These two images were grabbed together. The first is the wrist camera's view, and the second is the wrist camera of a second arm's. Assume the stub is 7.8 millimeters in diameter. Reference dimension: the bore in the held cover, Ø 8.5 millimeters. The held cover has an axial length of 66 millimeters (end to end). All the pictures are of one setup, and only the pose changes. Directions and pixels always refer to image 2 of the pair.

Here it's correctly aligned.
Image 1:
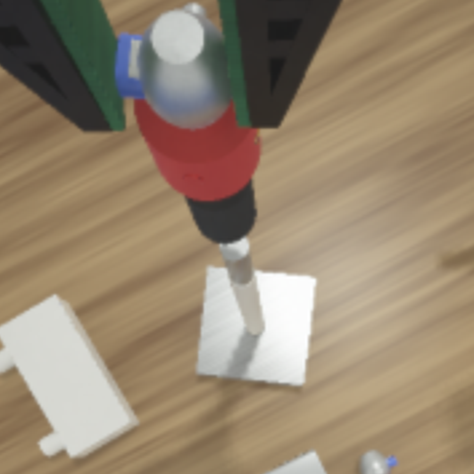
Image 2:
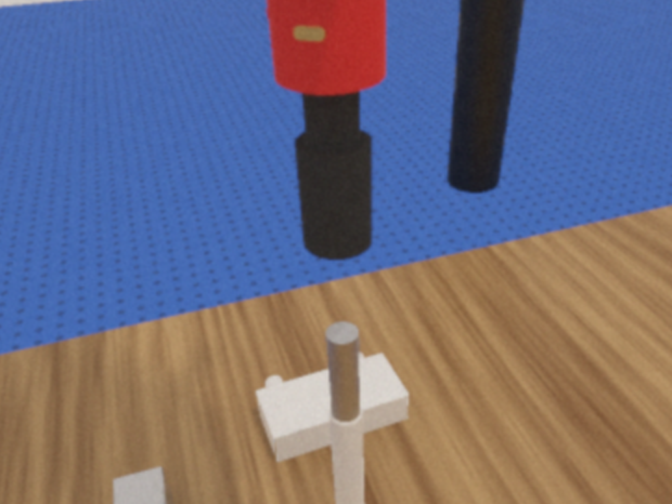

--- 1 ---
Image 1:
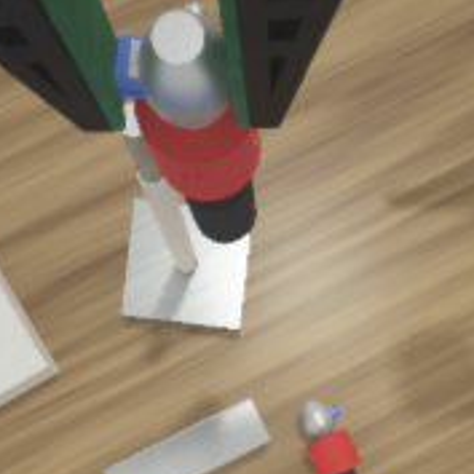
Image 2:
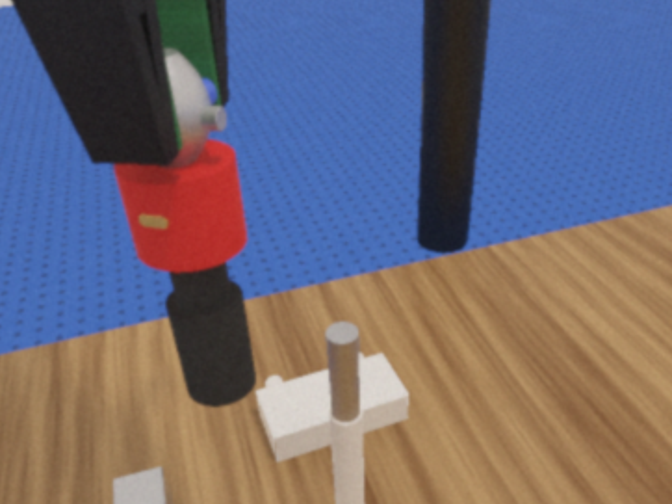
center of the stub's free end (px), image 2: (342, 332)

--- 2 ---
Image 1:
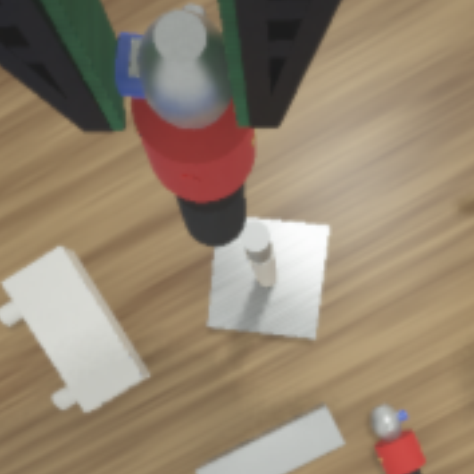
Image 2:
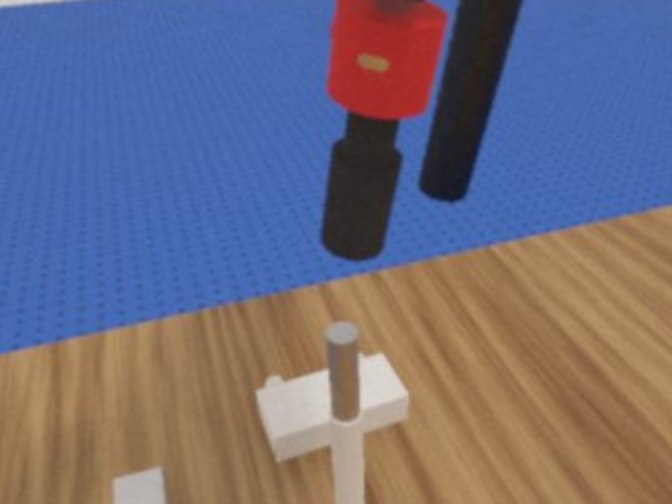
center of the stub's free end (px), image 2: (342, 332)

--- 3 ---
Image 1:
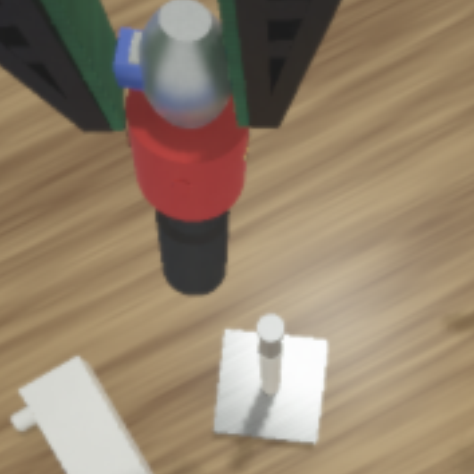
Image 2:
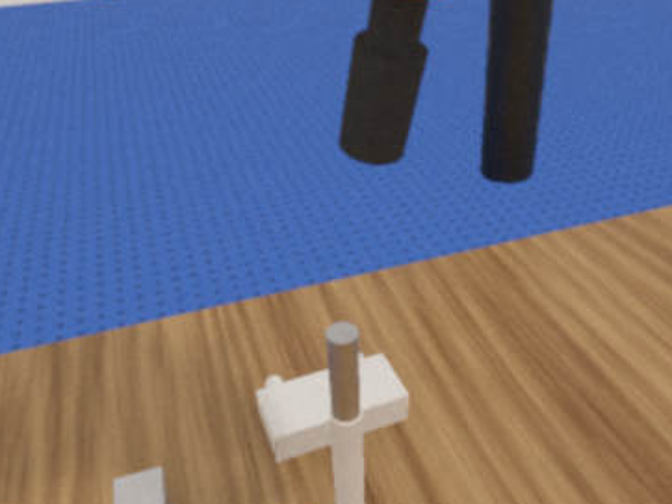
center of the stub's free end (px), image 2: (342, 332)

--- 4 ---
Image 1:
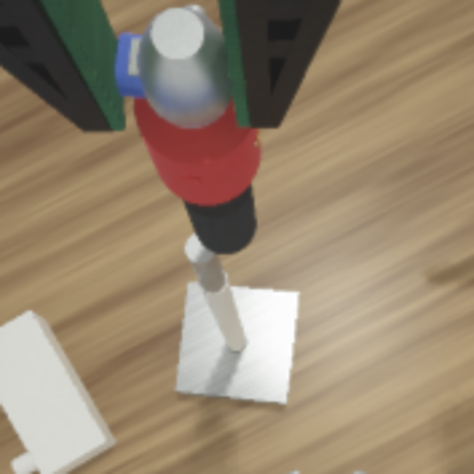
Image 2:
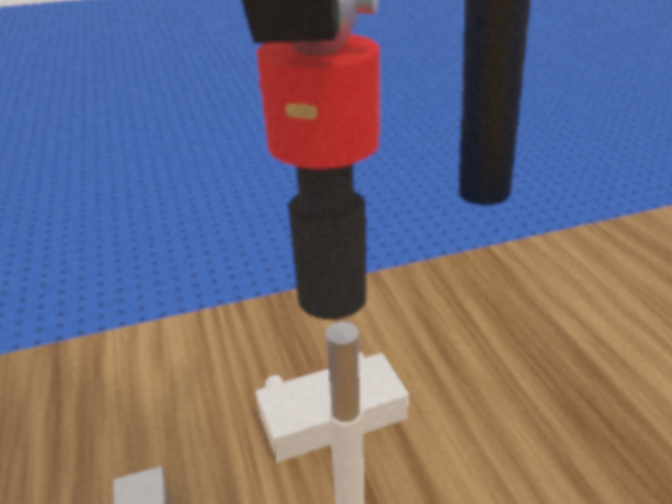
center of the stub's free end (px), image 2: (342, 332)
